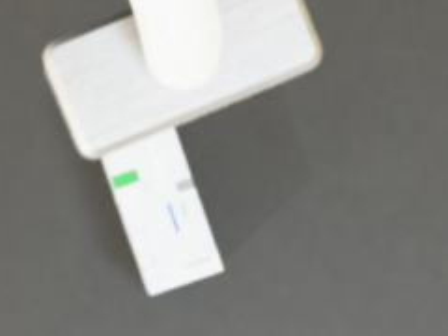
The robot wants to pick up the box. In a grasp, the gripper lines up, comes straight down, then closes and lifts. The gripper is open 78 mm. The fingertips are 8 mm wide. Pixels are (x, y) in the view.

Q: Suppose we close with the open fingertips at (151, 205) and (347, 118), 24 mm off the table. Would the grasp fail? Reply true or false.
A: true
